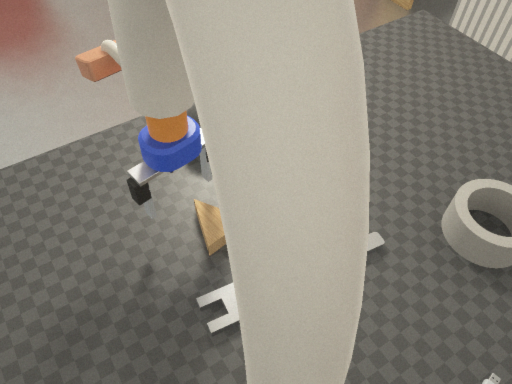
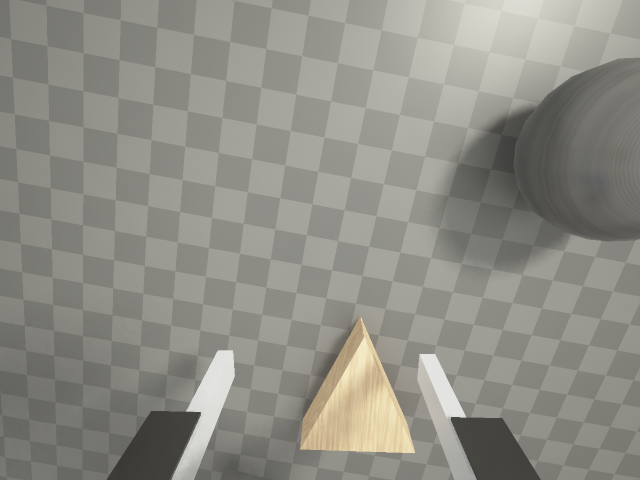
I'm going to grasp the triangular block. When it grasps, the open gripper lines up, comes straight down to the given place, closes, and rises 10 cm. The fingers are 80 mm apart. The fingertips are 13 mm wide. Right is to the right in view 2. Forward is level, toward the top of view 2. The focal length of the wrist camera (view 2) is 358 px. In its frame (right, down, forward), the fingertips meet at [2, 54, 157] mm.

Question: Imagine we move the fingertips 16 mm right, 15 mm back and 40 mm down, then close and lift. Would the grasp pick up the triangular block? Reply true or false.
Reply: true

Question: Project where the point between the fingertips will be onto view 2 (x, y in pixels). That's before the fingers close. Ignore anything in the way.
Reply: [355, 342]

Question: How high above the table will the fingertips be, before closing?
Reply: 3 mm

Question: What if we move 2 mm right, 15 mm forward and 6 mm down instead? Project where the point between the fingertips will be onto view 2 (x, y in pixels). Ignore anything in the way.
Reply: [329, 325]

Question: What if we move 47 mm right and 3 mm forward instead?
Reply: [433, 359]
